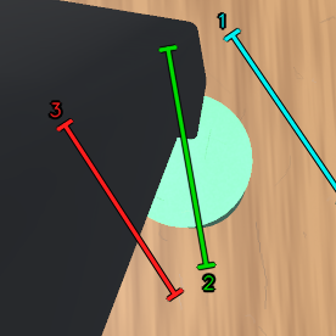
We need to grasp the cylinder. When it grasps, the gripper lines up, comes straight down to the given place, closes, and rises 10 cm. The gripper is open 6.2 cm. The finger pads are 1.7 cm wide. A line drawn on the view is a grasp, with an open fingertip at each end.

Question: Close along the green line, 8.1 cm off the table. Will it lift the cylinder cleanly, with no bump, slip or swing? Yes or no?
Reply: Yes
